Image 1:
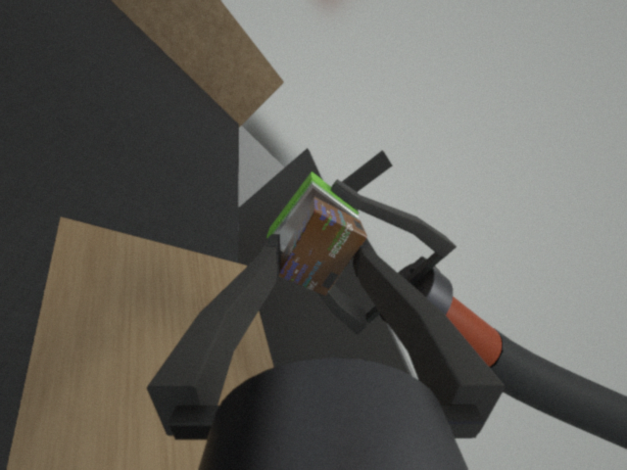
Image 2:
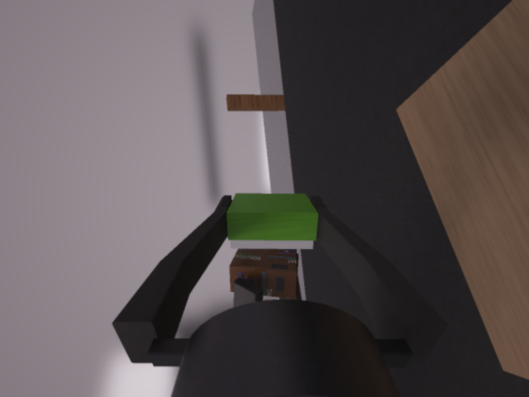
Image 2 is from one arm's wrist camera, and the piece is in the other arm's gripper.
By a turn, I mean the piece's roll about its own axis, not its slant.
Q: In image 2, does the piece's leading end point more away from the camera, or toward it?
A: Toward
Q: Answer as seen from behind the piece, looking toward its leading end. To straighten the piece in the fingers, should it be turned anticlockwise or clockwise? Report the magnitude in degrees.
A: Anticlockwise, 27.3°
